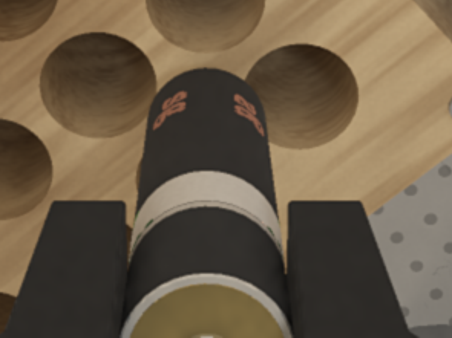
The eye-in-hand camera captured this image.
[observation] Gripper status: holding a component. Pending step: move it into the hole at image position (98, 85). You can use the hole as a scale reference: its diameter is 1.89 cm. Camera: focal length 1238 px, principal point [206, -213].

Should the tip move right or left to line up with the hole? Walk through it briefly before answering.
Tip at [206, 124], hole at [98, 85]
Gap along the axis ≈ 8.8 mm
Pushed straight in, it lands at [206, 96]
Its miss has a component of 108.8 px right
Scale that way ≈ 6.24 px/mm
Offset = 108.8 / 6.24 = 17.4 mm
Answer: Left

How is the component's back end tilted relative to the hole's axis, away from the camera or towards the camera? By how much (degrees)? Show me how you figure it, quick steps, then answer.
If it were straight, the component would be seen about 30° from end-on
It's seen about 21° from end-on
Its back end leans 30 - 21 = 9° towards the camera, so its tip points away from the camera
Answer: 9° towards
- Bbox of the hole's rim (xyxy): [39, 32, 156, 138]
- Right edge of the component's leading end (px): [265, 129]
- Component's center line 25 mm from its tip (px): [206, 193]
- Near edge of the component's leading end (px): [211, 67]
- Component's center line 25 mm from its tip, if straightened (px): [206, 220]
